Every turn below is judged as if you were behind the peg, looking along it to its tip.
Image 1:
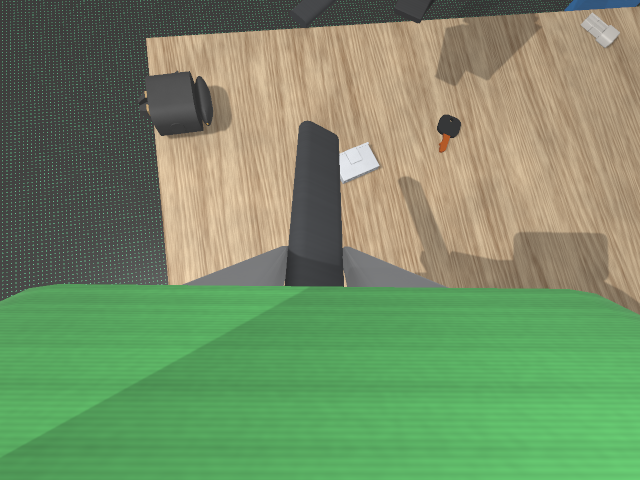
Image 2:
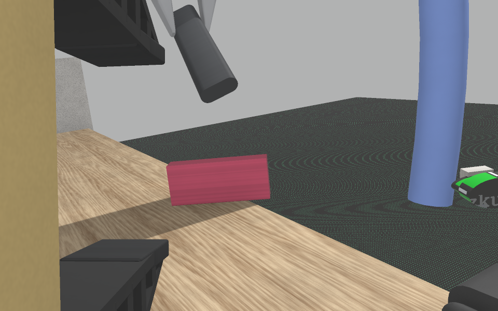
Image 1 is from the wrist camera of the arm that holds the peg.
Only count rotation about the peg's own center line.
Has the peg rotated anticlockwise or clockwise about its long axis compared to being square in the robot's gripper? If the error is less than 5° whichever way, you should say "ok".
clockwise
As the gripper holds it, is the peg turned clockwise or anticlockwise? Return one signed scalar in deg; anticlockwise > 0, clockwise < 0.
-30
